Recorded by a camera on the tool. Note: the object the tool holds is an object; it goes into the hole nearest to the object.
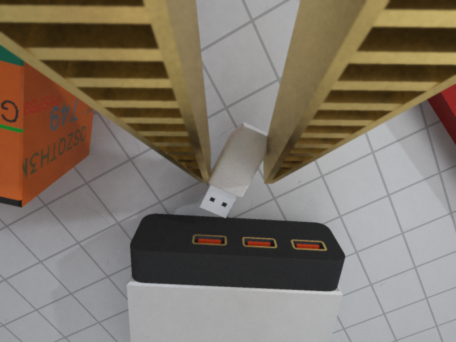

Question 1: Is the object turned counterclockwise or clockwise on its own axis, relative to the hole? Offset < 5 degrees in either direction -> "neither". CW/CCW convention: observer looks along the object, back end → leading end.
neither

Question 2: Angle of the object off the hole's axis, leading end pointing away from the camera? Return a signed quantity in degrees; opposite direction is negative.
1

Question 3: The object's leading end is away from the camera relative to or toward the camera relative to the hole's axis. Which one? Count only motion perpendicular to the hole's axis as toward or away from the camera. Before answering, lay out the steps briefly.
Leading end at (212, 210), hole at (209, 239)
Gap along the axis ≈ 11.9 mm
Pushed straight in, it lands at (211, 234)
Its miss has a component of 5.2 px away from the camera
Scale that way ≈ 1.38 px/mm
Offset = 5.2 / 1.38 = 3.8 mm
=> away

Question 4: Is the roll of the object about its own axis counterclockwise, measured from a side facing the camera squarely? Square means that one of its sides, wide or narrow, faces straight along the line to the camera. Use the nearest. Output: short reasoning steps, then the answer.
Across its leading end, its midline runs from (199, 204) to (225, 215)
Square to the camera, that would run from (199, 203) to (225, 217)
So it's rolled about 11° counterclockwise
=> yes

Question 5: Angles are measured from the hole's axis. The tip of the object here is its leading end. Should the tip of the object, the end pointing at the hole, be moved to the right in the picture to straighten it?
Yes

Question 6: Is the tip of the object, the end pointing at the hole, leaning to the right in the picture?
No
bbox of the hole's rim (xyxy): [193, 235, 224, 244]
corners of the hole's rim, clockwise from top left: (194, 235), (224, 237), (224, 244), (193, 242)
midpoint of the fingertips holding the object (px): (237, 168)
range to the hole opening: 12.8 cm
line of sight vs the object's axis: 62 degrees
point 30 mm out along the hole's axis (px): (213, 173)
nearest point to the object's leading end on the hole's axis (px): (211, 215)
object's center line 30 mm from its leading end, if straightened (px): (216, 140)
